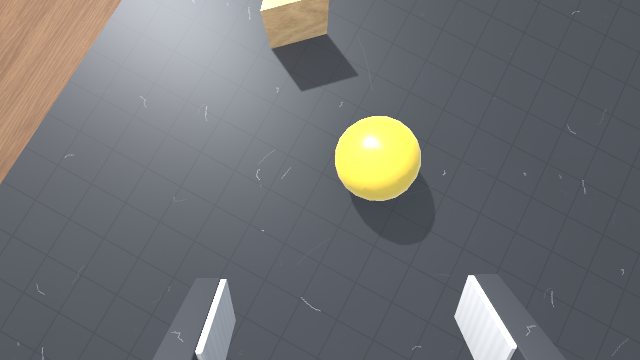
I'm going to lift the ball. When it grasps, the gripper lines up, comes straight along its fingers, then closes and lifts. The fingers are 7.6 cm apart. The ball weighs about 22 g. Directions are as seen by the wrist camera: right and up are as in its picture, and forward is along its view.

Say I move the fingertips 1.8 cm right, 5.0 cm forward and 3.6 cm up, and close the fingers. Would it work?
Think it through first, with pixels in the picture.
Open fingertips: (297, 188) and (448, 186)
Their height above the table: 1.8 cm
Way in: clear.
The fingers overlap it by 1.5 cm from their tips.
Width at the pads: 3.8 cm
Once gripped, the pads press on it about 20° from head-on.
Weight: about 22 g
Center of mass: (376, 159)
The pads can hold that.
Answer: Yes
